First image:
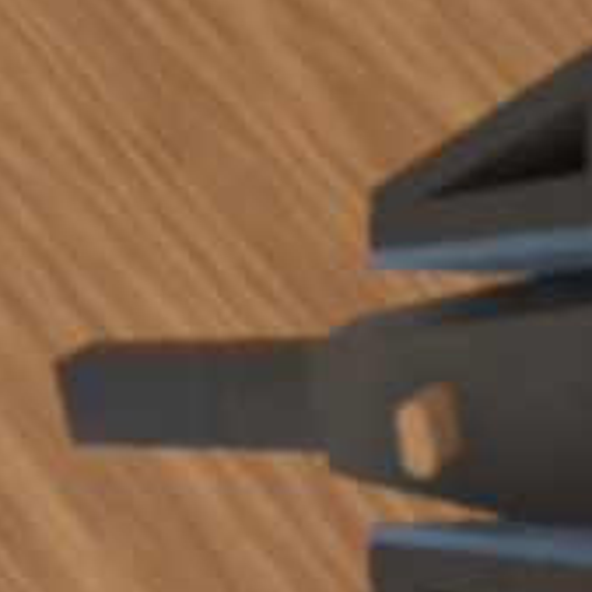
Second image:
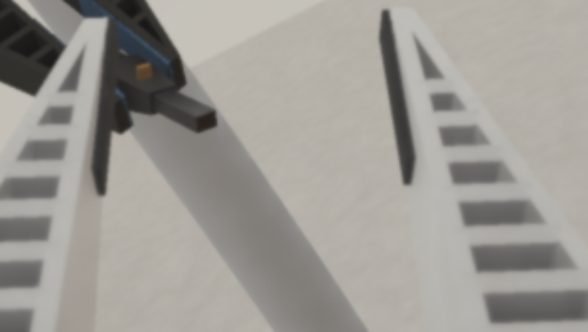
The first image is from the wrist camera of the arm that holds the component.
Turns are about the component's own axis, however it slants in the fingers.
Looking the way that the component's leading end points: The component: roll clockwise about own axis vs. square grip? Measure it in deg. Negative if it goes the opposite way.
-20
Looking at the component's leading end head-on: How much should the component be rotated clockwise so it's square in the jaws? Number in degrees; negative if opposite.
-20
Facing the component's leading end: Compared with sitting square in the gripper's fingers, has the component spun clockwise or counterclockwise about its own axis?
Clockwise
